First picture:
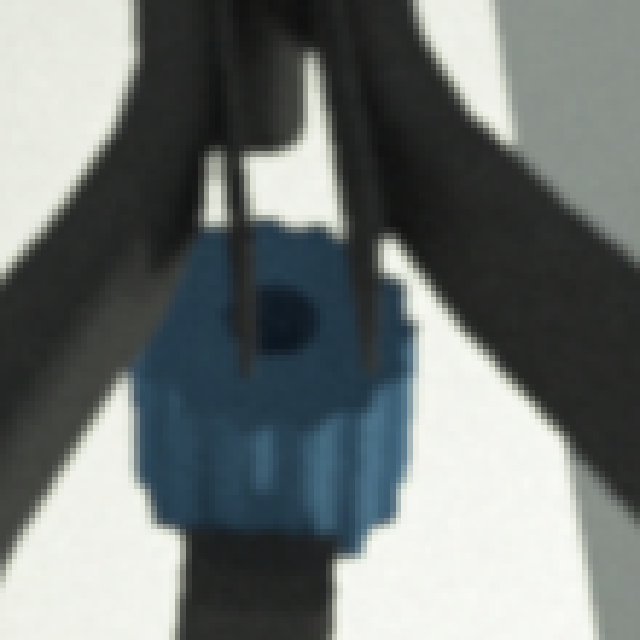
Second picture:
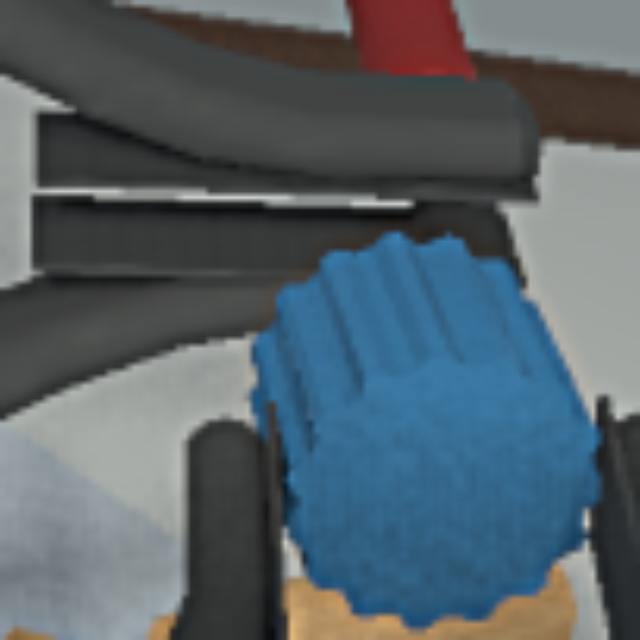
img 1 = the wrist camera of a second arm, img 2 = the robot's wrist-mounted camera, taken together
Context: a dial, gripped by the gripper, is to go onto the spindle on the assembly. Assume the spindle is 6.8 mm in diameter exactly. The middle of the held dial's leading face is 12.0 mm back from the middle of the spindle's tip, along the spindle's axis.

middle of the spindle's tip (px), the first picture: (260, 128)
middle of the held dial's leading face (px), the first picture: (272, 319)
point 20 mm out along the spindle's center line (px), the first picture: (254, 327)
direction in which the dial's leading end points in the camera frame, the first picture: [-0.04, -0.79, -0.61]
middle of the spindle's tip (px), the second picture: (477, 292)
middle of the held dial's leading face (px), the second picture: (397, 367)
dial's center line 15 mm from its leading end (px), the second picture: (440, 482)
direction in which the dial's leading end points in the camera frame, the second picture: [-0.16, -0.51, 0.84]
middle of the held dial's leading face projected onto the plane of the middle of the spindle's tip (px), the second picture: (379, 282)
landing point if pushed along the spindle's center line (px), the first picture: (277, 195)

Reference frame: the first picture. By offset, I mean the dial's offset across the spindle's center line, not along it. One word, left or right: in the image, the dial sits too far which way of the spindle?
right

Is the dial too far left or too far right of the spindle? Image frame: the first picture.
right

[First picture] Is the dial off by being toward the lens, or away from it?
Toward the lens, 7 mm.

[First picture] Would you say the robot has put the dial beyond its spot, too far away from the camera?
No

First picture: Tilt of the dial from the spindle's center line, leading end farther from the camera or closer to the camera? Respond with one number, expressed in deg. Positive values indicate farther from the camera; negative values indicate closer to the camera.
-5

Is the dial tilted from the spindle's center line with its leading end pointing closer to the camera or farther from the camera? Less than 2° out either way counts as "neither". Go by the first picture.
closer

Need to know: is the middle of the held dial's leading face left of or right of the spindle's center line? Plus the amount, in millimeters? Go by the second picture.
left, 7 mm

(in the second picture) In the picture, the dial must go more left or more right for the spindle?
More right
